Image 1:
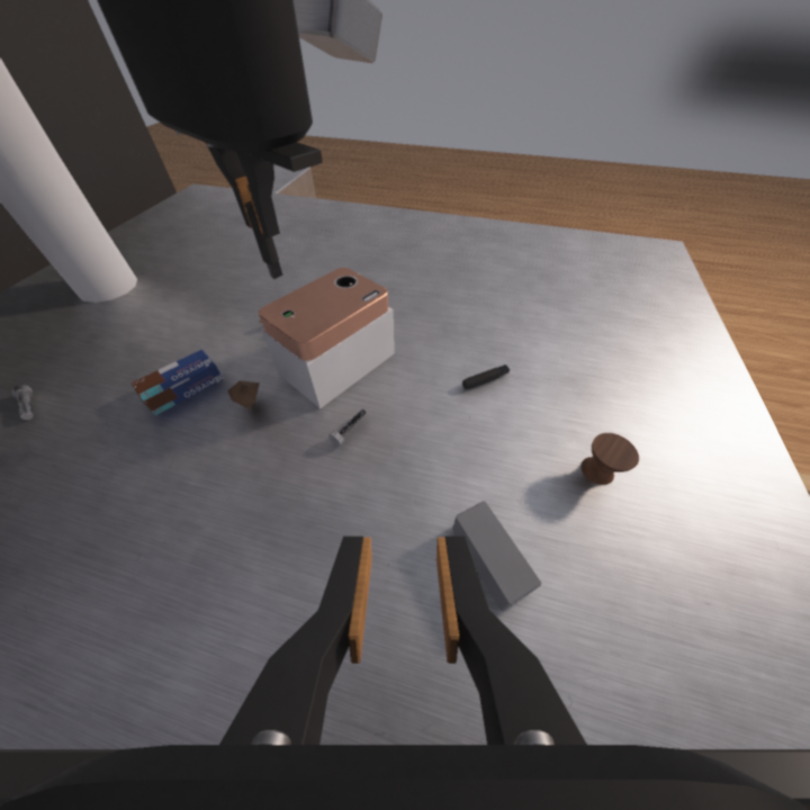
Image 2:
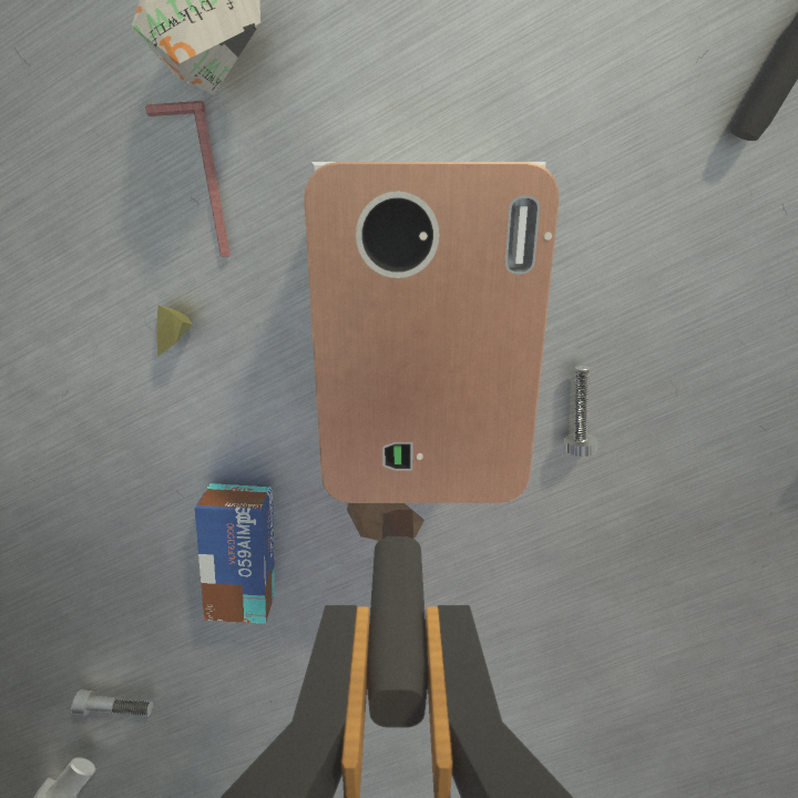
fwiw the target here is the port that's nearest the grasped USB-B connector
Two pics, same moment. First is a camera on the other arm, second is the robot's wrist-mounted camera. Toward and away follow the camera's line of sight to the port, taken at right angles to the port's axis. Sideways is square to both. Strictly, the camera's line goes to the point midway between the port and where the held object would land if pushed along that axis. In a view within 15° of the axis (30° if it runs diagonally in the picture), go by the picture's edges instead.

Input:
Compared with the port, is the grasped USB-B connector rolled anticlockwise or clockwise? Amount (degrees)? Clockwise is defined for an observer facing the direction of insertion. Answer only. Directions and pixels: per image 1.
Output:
0 degrees
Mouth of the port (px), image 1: (287, 313)
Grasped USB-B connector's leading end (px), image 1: (276, 275)
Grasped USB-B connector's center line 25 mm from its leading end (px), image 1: (265, 243)
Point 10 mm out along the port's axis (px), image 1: (284, 303)
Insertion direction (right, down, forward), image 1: [0.00, 0.63, 0.78]
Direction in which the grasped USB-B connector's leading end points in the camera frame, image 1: [0.00, 0.63, 0.78]
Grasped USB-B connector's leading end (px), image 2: (397, 522)
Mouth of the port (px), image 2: (397, 456)
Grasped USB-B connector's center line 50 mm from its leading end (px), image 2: (397, 701)
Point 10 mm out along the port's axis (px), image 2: (397, 472)
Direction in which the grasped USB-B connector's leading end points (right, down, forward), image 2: [0.00, -0.38, 0.92]
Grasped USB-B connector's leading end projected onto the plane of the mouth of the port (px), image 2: (398, 456)
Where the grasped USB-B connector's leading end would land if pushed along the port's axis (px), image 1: (287, 313)
